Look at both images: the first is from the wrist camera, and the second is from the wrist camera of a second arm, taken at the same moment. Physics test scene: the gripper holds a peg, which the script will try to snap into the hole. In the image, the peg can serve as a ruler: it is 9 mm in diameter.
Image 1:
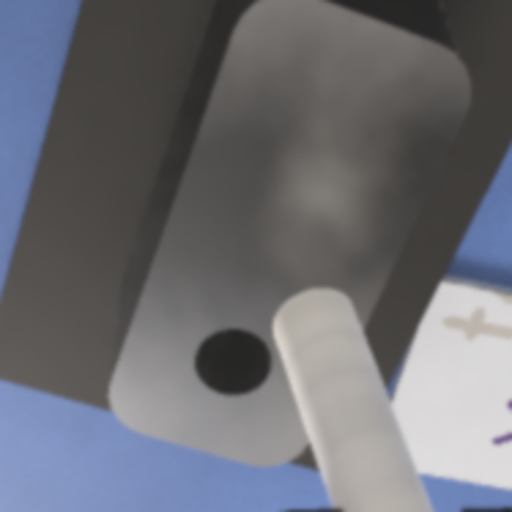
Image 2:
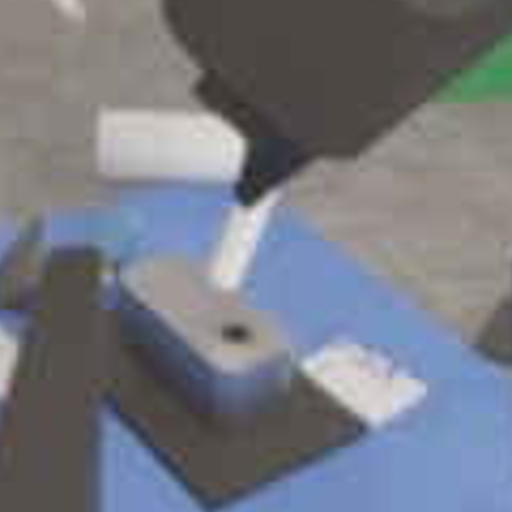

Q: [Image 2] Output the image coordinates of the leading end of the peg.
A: [222, 278]
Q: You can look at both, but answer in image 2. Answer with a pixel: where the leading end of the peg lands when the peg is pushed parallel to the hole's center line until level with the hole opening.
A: [220, 304]
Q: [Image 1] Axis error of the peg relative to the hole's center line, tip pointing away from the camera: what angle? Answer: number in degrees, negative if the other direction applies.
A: -13
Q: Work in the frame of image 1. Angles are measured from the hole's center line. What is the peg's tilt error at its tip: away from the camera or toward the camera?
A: The tip is off by 13° toward the camera.
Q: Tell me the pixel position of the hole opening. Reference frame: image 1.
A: [233, 362]
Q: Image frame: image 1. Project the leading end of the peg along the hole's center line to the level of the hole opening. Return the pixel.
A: [309, 281]
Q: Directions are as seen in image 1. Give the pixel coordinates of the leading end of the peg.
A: [313, 320]
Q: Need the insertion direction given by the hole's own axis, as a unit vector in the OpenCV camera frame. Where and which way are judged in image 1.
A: [-0.01, -0.66, 0.75]
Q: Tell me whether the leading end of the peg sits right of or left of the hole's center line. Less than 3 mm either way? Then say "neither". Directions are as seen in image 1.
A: right
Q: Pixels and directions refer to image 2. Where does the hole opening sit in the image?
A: [236, 333]
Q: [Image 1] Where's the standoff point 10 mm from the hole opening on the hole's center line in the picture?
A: [234, 410]
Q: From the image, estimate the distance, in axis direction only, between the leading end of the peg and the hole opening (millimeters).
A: 8.7 mm
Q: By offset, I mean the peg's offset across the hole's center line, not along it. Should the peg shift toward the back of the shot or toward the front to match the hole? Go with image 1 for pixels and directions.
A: Toward the back
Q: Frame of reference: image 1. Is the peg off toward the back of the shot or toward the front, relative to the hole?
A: Toward the front
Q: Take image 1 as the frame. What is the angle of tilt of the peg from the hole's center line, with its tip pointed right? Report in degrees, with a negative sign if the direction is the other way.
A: -11
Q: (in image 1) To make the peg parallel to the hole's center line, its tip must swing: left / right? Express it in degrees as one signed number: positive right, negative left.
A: 11
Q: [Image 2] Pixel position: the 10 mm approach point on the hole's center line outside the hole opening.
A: [238, 303]
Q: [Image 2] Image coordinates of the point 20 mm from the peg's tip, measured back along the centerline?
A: [247, 216]
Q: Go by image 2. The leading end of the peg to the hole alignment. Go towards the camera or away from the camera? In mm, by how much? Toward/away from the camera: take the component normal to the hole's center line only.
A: towards, 13.0 mm
